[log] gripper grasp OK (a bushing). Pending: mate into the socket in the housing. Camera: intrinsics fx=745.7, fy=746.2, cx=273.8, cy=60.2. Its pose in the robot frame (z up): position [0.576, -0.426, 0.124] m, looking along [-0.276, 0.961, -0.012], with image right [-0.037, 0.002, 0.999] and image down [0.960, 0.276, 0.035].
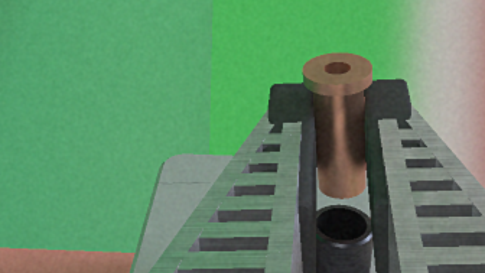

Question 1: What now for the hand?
Tilt the bushing's tail end 6° to the right, pivoting on its tip. Move the bushing 0.5 mm to the right and 3.4 mm toward the viewer. Then slide it straight in.

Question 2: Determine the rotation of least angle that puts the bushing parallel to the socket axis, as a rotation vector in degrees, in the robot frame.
[-4, 4, 0]

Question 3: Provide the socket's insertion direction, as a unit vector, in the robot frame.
[0.74, 0.68, 0.00]

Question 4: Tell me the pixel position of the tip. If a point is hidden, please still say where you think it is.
[342, 184]

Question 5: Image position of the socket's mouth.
[341, 223]

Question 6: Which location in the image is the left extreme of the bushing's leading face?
[318, 183]

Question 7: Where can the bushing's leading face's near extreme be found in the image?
[340, 199]

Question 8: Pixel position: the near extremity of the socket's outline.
[340, 240]

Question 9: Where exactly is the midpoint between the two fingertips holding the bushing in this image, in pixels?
[339, 113]

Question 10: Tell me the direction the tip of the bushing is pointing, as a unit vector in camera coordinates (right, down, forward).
[0.07, 0.89, 0.45]

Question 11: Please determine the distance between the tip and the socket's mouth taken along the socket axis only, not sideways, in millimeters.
5.9

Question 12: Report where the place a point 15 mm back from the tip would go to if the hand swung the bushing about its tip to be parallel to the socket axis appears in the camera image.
[348, 110]

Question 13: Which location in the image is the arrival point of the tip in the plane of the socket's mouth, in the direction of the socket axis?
[339, 211]

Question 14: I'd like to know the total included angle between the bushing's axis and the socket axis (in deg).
6
